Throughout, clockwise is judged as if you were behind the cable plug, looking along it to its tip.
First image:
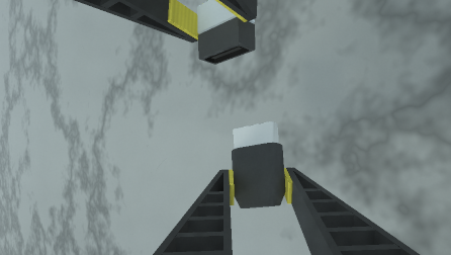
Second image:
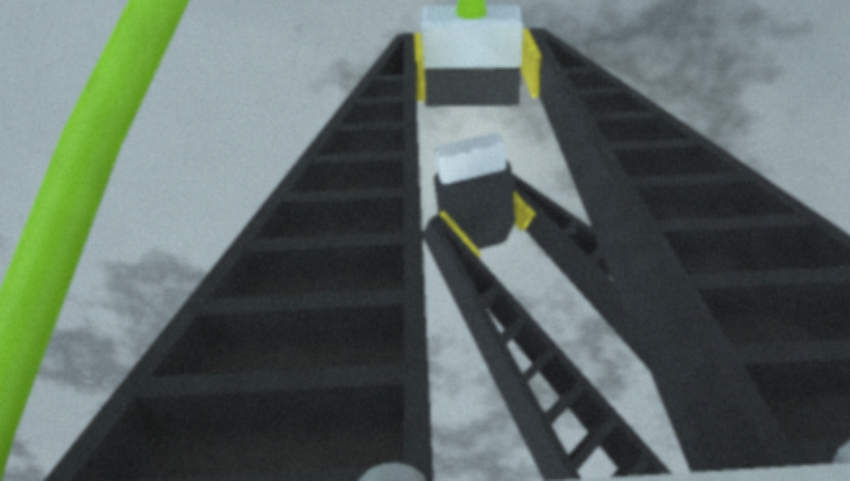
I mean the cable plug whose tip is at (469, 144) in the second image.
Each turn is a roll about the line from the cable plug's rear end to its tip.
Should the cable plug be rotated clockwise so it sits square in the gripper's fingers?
yes

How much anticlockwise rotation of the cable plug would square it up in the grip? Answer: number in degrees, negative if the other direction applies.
-29
